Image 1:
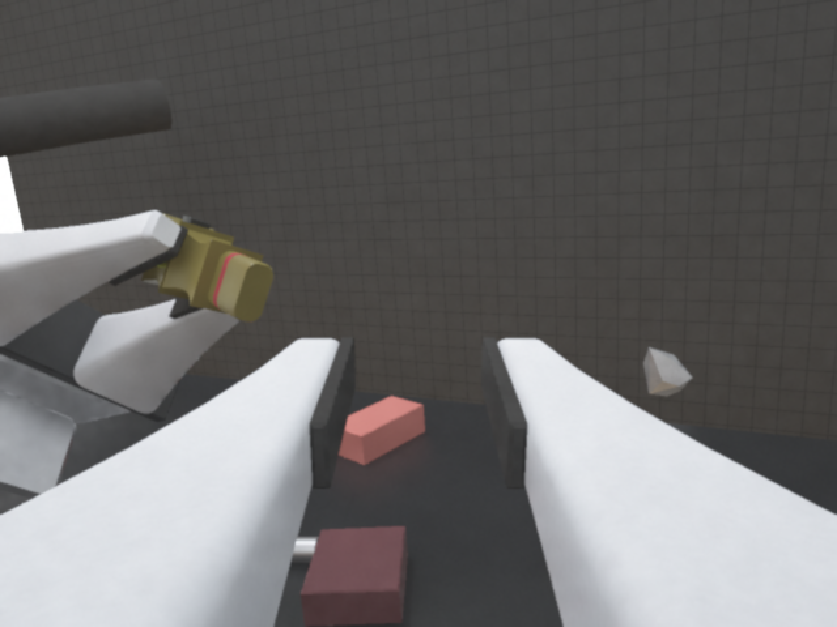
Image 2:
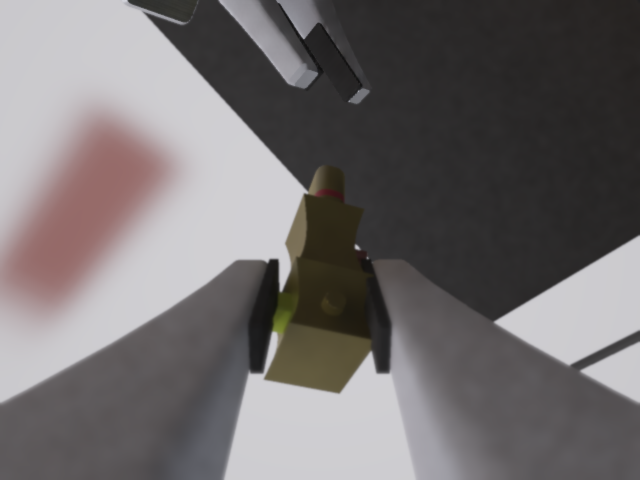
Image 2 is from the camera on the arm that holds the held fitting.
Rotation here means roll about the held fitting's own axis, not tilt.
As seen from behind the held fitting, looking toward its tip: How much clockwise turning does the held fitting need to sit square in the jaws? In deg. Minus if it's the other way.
-17
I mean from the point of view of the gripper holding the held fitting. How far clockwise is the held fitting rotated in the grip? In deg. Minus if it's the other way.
+17
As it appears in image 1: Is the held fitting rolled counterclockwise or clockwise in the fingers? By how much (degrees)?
17 degrees counterclockwise
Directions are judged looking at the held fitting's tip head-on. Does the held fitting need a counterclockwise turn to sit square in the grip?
no
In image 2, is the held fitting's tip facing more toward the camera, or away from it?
away
